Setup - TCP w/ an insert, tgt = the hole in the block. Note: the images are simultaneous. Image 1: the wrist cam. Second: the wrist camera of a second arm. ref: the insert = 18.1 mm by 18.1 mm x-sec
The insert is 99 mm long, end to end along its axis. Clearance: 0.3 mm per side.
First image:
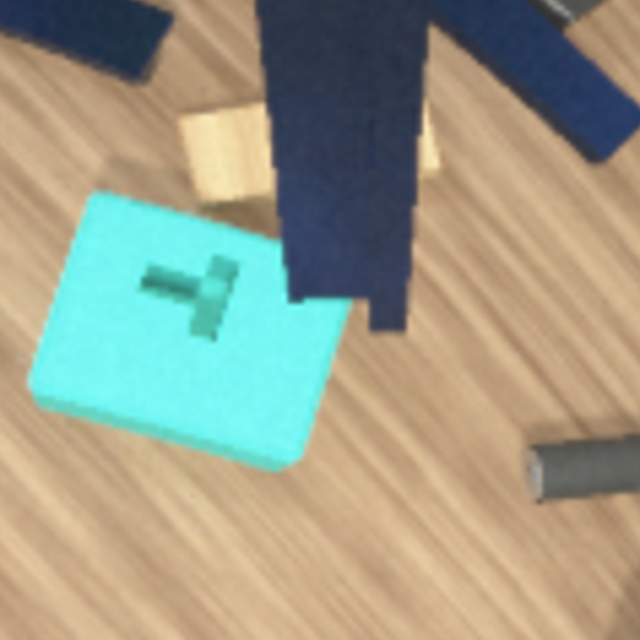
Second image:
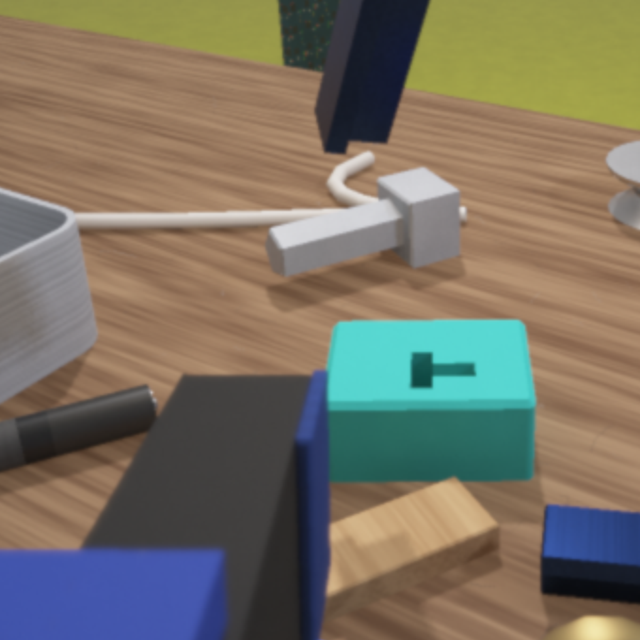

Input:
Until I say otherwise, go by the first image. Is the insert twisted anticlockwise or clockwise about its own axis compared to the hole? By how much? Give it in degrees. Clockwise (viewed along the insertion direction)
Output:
15.1° anticlockwise

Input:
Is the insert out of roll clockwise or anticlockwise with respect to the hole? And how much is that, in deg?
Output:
15.1° anticlockwise

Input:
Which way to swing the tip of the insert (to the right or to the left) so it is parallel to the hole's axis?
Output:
Left

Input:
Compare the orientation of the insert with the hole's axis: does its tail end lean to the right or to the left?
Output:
Left

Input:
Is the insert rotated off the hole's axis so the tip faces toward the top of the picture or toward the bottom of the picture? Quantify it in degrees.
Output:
18.0° down

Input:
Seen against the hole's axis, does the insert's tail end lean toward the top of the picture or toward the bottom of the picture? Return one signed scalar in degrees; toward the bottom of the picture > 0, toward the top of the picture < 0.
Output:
-18.0

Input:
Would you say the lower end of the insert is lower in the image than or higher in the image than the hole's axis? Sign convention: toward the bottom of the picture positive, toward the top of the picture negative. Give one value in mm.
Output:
14.9

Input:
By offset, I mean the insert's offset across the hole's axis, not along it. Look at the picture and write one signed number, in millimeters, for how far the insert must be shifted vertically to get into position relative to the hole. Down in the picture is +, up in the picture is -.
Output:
-14.9 mm
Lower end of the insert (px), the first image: (346, 286)
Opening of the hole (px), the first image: (185, 289)
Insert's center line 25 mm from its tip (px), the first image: (345, 197)
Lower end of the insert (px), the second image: (351, 136)
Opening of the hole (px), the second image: (442, 369)
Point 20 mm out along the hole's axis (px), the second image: (442, 309)
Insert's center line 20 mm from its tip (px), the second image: (368, 72)
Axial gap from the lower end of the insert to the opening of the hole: 68.2 mm
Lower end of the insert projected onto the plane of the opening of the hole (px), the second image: (363, 354)
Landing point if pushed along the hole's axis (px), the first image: (280, 358)

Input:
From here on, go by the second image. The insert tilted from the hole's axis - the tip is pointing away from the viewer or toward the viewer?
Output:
Away

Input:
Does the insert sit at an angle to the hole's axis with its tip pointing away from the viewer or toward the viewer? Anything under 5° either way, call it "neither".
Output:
Away
